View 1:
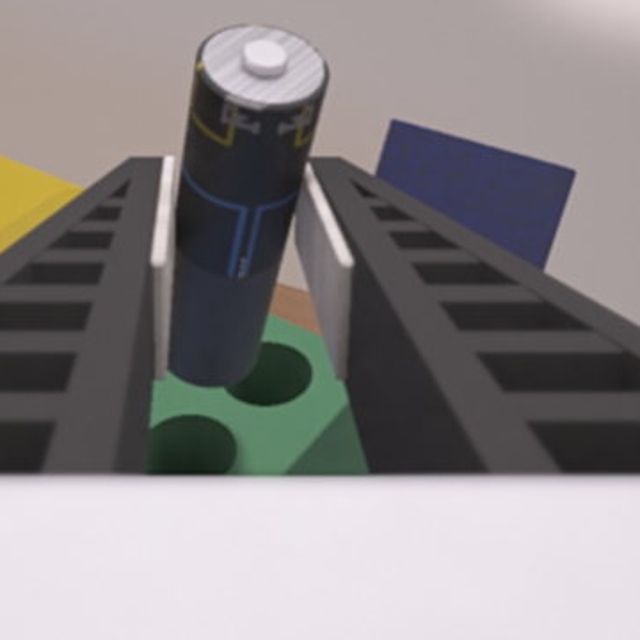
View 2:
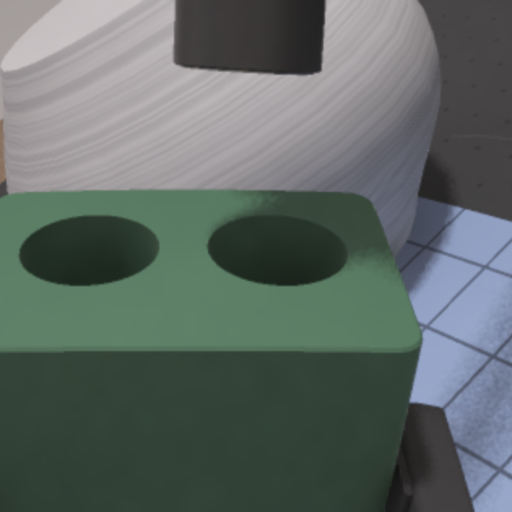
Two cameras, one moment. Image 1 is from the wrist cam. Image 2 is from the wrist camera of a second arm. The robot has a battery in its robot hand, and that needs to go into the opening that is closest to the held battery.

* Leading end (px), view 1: (206, 346)
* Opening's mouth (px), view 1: (187, 450)
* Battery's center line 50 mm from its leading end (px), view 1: (263, 63)
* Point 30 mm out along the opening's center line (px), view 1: (169, 293)
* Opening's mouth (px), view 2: (277, 248)
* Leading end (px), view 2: (247, 69)
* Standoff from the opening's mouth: 18.9 mm
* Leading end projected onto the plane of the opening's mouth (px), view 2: (240, 236)
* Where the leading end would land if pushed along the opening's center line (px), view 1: (215, 441)
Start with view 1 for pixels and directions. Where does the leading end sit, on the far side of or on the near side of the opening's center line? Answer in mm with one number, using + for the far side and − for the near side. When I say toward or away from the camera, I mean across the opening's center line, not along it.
1.1
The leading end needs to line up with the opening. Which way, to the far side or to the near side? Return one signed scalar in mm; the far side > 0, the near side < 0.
-1.1
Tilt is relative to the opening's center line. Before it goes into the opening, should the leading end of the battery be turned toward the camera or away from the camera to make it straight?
toward
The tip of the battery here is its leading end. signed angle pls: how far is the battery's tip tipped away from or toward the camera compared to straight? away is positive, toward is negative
+12°
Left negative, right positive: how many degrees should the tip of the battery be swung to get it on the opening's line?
10°
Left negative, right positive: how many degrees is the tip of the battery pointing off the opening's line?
-10°
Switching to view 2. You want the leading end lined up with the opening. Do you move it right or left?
Right
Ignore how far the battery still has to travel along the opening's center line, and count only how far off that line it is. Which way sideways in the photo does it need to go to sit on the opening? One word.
right
